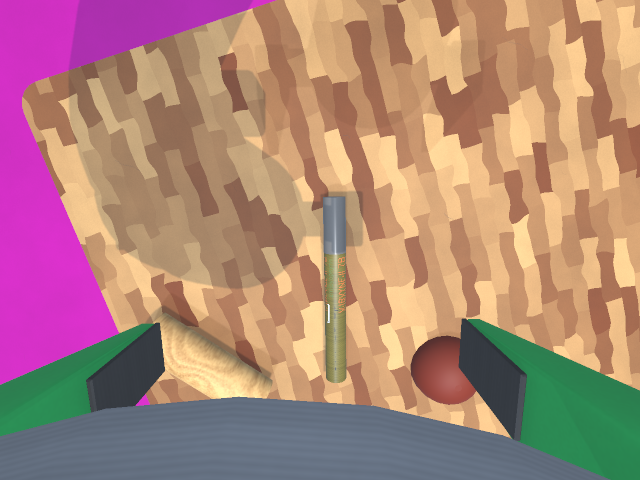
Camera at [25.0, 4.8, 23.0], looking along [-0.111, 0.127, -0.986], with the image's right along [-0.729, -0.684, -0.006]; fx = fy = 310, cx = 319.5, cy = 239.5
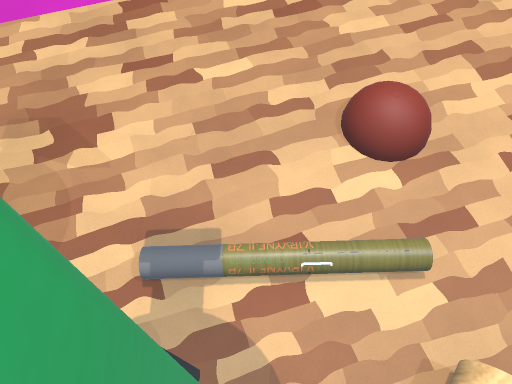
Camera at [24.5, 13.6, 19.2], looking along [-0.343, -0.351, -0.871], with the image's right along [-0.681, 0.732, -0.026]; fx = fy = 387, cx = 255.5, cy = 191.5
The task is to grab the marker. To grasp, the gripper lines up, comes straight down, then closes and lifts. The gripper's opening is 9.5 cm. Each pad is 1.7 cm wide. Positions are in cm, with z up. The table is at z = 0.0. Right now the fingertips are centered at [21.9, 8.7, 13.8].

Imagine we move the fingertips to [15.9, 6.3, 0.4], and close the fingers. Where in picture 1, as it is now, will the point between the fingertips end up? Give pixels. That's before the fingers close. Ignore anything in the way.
[396, 285]

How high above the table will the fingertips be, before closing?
0.4 cm

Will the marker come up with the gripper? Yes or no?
No
